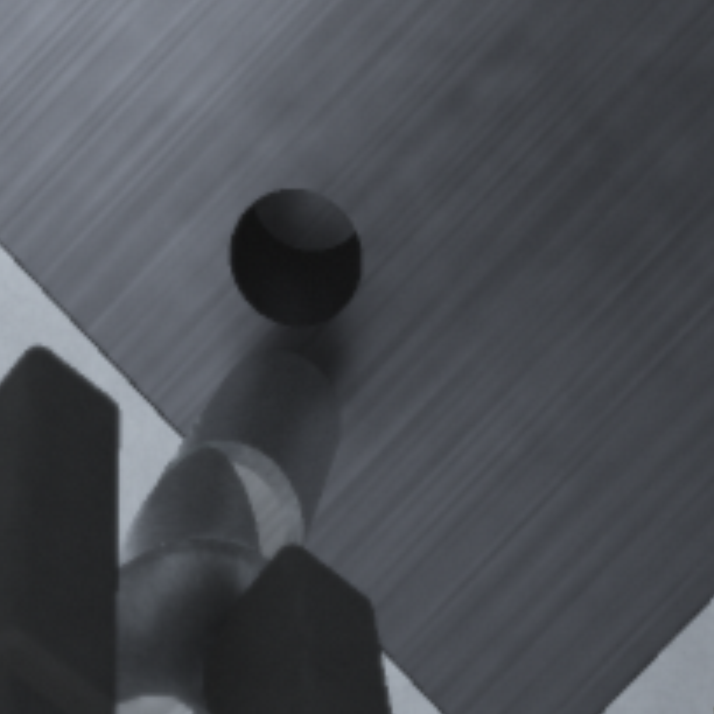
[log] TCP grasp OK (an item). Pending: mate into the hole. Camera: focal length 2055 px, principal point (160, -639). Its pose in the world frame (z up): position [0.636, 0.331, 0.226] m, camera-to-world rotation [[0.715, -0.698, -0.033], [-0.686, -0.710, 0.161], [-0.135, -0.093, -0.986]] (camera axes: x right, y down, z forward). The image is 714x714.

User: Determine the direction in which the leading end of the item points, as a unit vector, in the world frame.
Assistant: [-0.10, -0.15, -0.98]
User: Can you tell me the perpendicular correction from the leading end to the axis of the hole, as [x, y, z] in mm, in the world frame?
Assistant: [8.7, 7.4, 0.0]
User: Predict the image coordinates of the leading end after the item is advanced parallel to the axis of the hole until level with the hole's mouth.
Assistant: (283, 391)
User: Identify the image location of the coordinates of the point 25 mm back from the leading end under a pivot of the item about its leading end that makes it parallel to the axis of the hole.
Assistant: (252, 559)
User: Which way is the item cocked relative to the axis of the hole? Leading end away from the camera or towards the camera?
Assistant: Away
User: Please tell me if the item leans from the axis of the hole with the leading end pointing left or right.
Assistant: Right
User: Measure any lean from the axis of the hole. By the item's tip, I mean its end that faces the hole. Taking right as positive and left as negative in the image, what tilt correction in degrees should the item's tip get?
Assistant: -4°
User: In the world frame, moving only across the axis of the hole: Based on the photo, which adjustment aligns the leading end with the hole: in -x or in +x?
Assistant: +x
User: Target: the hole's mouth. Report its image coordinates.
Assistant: (295, 257)
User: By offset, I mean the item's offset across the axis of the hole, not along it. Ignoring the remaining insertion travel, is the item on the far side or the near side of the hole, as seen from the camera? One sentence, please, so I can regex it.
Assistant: It is on the far side.
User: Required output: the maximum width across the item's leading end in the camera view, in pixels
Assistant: 113
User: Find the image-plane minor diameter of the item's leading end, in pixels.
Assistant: 100
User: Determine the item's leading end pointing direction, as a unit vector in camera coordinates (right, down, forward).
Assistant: [0.16, 0.27, 0.95]
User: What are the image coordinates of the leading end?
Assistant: (279, 417)
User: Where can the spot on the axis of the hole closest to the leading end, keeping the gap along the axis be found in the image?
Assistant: (291, 279)
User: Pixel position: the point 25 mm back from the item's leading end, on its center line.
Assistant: (242, 491)
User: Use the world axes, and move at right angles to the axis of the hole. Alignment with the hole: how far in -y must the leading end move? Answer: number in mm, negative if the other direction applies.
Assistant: -7
